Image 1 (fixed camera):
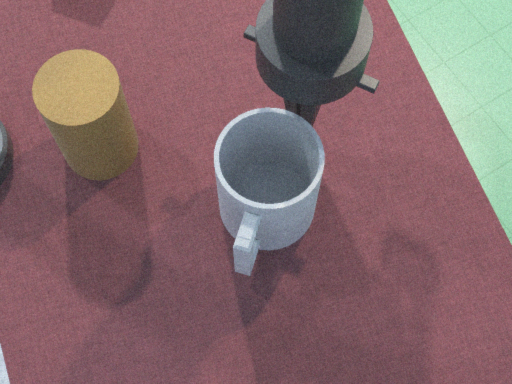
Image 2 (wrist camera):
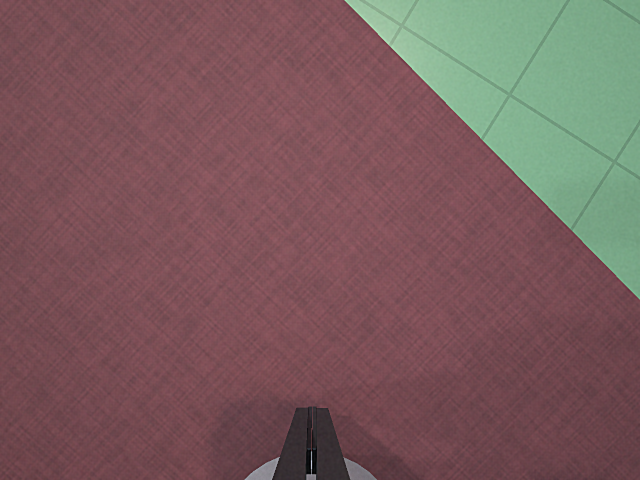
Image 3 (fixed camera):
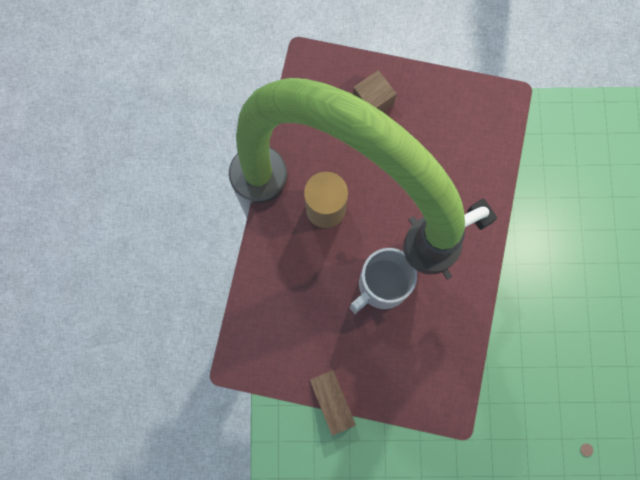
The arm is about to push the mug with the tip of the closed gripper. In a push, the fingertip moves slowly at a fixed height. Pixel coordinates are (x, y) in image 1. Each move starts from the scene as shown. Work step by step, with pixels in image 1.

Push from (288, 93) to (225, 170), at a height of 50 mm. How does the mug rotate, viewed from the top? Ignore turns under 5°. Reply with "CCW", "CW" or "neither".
Center of mass: (265, 193)
Looking along the push, its line passes 33 mm right of the center of mass.
Pushing on the right turns it counterclockwise.
Answer: CCW

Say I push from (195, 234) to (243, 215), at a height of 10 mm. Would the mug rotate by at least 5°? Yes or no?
Center of mass: (265, 193)
The line of the push goes through the center of mass.
That leaves almost no lever to turn it.
Answer: No
